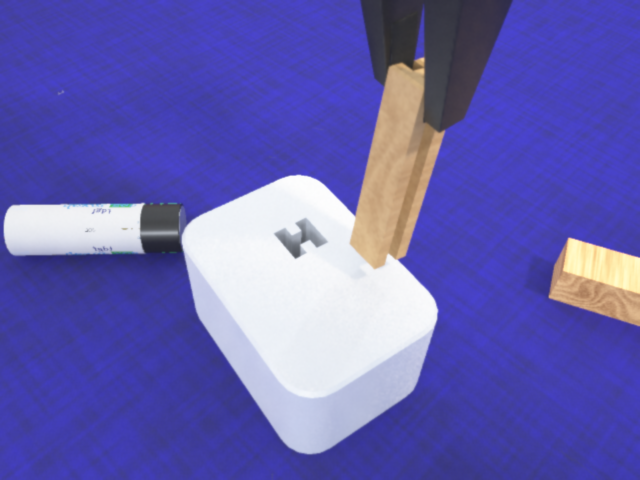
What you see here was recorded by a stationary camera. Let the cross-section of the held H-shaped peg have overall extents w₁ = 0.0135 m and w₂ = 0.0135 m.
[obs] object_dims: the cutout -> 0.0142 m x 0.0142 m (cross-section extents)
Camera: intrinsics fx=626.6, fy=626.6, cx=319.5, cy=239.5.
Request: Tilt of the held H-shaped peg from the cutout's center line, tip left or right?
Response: left

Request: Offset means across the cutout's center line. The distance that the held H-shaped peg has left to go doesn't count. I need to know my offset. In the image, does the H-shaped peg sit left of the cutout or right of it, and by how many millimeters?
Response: Right of it, 26.4 mm

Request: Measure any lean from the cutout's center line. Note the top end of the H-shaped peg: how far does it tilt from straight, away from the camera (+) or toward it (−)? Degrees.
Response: 6°

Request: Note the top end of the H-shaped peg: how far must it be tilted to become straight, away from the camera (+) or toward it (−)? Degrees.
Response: -6°

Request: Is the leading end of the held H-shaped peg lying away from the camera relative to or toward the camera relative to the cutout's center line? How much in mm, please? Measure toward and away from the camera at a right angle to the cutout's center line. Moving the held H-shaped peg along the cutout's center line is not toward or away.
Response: 9.5 mm toward

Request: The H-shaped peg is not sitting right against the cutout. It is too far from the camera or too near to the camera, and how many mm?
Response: Too near to the camera, by 9.5 mm.
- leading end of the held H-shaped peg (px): (376, 251)
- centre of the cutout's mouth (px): (300, 237)
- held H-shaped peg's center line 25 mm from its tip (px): (392, 193)
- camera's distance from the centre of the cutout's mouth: 22.2 cm
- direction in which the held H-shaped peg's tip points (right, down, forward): [-0.13, 0.72, 0.68]
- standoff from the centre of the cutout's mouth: 7.2 mm
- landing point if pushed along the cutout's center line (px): (374, 264)
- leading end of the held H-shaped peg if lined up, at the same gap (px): (301, 224)
